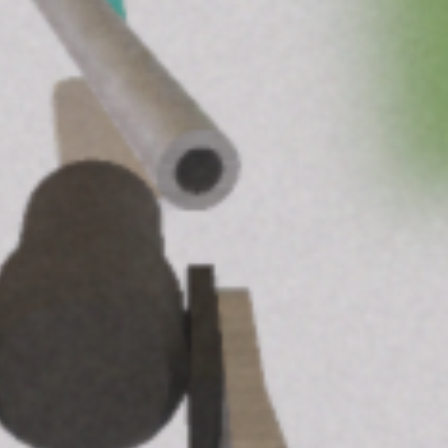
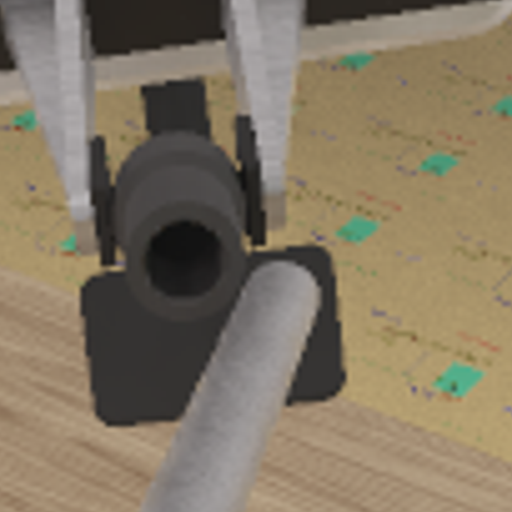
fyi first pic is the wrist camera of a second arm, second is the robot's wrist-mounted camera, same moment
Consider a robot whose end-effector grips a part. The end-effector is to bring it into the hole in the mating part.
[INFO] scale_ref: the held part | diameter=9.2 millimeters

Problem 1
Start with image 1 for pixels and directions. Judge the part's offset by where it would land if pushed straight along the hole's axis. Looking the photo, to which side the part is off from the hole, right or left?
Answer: Right
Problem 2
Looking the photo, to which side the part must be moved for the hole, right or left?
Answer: Left
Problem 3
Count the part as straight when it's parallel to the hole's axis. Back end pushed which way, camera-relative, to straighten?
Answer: Away from the camera.
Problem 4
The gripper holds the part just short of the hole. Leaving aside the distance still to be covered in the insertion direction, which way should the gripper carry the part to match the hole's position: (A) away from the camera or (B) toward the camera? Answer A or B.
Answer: A
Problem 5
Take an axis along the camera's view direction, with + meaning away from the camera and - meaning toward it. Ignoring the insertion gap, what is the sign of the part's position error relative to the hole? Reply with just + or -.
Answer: -
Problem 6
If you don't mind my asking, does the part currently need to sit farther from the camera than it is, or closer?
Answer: farther
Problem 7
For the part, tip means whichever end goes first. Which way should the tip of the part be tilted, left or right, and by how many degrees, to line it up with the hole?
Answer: Left, 13.2 degrees
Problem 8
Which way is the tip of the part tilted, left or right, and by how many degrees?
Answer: Right, 13.2 degrees
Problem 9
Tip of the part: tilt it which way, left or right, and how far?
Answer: 13.2° to the left
